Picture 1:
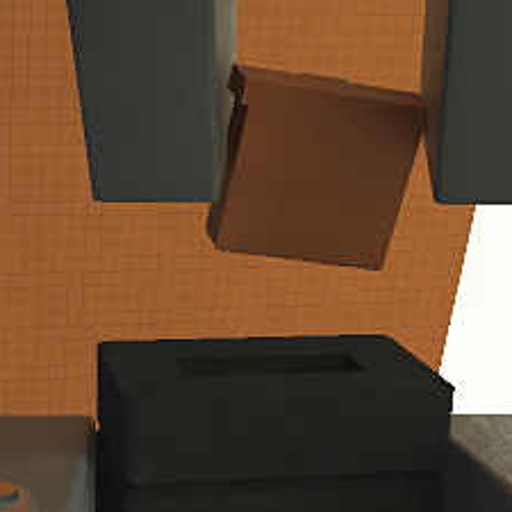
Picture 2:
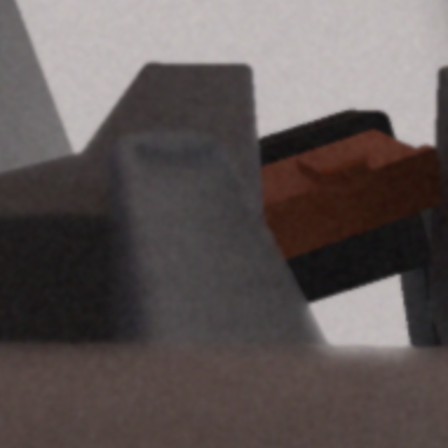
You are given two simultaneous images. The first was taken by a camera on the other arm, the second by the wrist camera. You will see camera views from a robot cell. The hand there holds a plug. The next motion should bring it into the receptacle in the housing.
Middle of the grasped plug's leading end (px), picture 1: (292, 252)
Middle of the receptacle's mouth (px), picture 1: (268, 364)
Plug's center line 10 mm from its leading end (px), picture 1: (321, 140)
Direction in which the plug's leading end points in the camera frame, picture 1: [-0.19, 0.87, 0.45]
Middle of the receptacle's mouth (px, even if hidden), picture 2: (285, 225)
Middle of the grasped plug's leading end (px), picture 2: (307, 175)
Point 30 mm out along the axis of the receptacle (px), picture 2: (317, 260)
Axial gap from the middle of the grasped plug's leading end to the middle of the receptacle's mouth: 8.6 mm
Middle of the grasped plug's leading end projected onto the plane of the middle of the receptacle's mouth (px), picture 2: (298, 170)
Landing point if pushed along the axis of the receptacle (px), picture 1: (286, 347)

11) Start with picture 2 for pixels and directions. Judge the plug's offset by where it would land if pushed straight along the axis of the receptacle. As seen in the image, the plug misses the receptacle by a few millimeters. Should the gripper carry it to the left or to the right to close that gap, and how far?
To the left, 1.4 mm

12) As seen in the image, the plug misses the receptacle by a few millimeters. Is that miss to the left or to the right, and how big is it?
To the right, 1.4 mm

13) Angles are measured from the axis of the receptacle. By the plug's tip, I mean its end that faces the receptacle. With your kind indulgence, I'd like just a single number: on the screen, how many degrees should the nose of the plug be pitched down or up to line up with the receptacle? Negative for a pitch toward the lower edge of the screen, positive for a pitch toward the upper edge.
-7°

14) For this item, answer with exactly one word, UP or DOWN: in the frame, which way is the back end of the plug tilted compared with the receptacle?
DOWN

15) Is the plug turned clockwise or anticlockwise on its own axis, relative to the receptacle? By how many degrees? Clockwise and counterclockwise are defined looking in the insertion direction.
0°

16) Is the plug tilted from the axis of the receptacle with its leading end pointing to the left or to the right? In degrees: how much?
10° left

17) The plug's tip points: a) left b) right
a

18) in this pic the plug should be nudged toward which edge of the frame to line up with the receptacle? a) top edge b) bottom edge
b

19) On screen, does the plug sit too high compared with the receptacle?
Yes

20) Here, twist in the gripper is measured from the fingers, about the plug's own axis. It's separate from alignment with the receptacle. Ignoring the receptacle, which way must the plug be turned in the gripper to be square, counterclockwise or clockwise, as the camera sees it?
It must be turned clockwise in the gripper.
